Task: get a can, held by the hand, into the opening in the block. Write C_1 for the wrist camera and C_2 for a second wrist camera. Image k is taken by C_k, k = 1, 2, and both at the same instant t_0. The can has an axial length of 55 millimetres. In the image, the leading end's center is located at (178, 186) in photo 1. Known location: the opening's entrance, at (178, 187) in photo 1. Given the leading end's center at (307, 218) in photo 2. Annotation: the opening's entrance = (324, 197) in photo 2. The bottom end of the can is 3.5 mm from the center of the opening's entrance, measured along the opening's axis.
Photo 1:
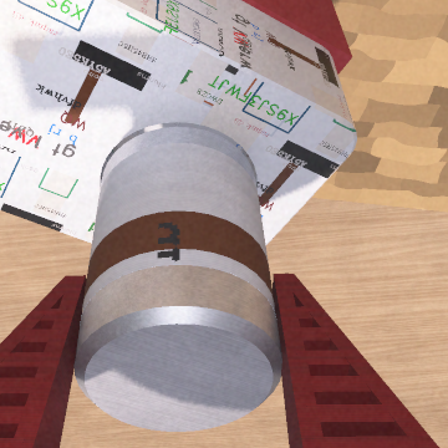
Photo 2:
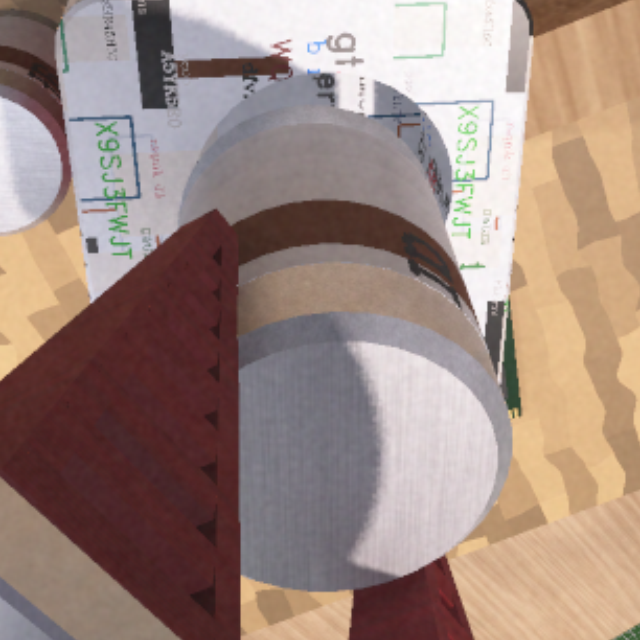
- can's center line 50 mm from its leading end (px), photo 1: (179, 357)
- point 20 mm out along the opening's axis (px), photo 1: (177, 245)
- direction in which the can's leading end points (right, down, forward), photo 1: [-0.03, -0.67, 0.74]
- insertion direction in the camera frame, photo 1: [-0.01, -0.70, 0.71]
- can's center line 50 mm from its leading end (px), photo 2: (331, 440)
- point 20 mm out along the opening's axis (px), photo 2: (339, 264)
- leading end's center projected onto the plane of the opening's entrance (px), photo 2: (305, 207)
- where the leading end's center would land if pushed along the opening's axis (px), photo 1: (179, 177)
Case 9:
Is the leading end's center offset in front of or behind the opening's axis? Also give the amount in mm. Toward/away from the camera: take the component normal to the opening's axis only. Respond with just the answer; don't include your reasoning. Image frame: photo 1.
in front, 3.2 mm
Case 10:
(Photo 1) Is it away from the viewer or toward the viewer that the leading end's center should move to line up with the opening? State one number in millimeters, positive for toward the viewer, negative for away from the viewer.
-3.2
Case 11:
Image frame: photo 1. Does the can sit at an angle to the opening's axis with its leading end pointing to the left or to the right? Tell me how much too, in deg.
left, 1 degree
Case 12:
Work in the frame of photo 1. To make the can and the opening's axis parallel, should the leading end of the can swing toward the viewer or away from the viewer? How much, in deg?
toward, 2 degrees
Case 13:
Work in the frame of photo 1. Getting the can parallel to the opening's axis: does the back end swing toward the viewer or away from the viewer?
away
